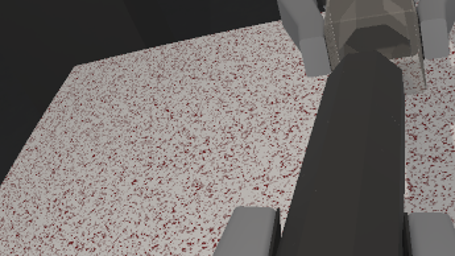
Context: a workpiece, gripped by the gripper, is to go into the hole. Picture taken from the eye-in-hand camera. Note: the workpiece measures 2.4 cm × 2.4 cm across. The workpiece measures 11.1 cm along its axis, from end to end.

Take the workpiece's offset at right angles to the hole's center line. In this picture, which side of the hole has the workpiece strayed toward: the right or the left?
It has strayed toward the left.
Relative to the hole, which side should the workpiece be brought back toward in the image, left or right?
Right
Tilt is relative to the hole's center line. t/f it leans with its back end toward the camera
true
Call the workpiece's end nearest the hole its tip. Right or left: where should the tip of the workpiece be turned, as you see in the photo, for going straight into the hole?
left
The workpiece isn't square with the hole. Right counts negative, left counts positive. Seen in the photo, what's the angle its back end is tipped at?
4°
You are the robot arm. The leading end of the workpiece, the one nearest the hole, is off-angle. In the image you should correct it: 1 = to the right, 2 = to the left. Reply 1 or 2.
2
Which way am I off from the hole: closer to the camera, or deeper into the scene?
Deeper into the scene.
